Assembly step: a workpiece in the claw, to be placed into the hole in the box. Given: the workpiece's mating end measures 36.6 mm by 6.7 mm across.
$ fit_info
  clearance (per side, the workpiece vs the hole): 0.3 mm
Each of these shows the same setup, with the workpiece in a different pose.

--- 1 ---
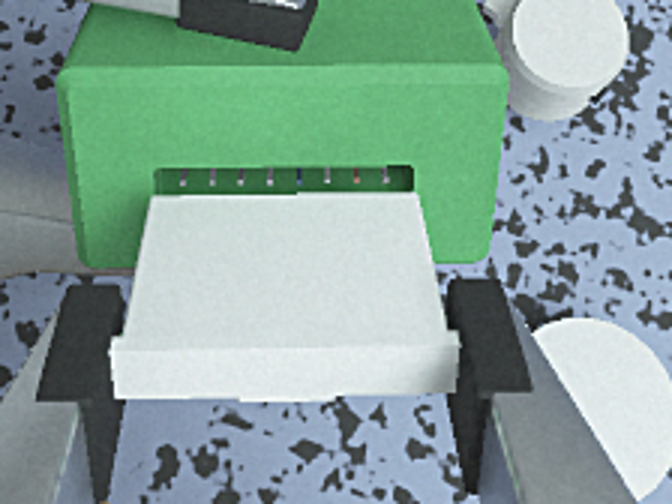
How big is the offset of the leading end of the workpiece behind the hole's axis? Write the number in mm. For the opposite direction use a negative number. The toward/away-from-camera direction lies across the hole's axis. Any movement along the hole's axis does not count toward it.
0.0
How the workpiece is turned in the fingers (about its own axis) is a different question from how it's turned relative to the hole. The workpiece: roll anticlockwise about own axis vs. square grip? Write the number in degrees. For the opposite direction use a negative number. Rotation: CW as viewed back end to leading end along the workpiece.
0
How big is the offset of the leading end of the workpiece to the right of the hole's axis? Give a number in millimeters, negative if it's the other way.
0.0
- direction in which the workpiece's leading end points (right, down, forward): [-0.03, -0.44, 0.90]

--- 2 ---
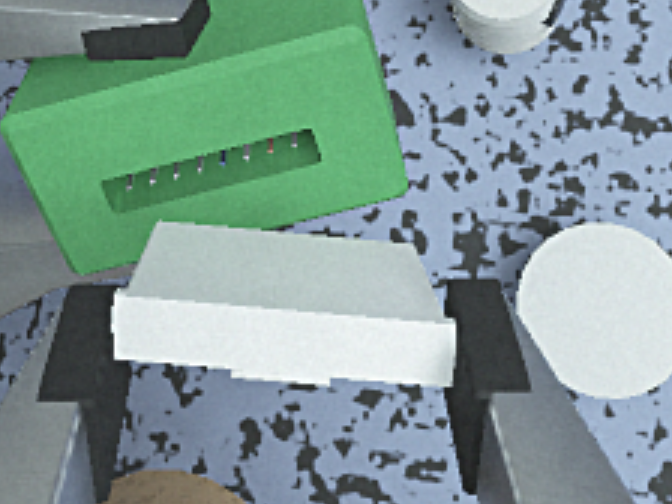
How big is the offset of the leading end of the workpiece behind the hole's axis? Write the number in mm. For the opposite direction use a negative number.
-4.9
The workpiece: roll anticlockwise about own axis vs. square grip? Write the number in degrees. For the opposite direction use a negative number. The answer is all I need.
-6
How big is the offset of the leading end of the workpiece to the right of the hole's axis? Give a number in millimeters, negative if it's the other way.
11.9
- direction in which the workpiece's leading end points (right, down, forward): [-0.03, -0.10, 0.99]

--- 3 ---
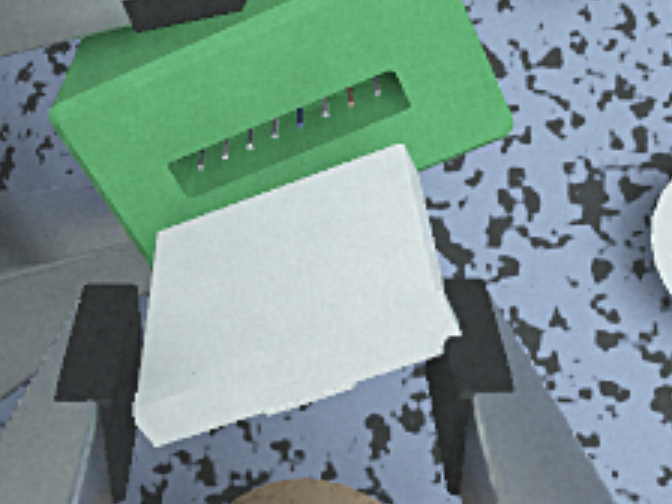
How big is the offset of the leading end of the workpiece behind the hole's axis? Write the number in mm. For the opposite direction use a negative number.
2.7
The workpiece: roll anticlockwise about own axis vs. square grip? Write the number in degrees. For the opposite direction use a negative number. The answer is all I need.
24
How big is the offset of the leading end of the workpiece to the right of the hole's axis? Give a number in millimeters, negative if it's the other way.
-0.2
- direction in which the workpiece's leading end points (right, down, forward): [-0.05, -0.52, 0.86]

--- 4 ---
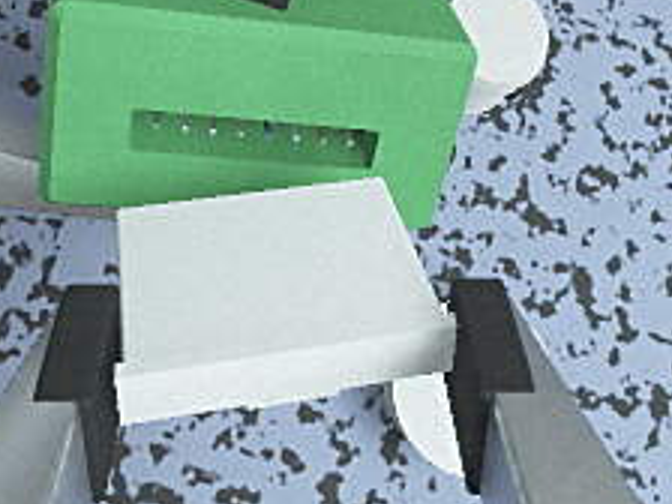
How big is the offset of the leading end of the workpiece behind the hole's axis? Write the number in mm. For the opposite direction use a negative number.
2.2
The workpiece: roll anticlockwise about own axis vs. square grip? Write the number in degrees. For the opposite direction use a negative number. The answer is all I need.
0
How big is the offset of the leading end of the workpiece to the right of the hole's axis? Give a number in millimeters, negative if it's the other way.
-1.2
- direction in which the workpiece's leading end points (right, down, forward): [-0.21, -0.46, 0.86]
